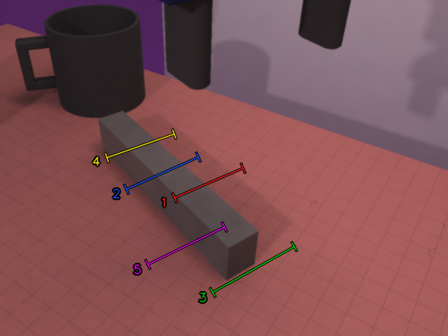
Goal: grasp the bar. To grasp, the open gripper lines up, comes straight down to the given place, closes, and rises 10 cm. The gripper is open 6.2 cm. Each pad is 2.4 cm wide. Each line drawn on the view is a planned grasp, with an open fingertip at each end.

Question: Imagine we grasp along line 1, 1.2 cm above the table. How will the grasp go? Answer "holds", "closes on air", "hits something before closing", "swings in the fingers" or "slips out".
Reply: hits something before closing
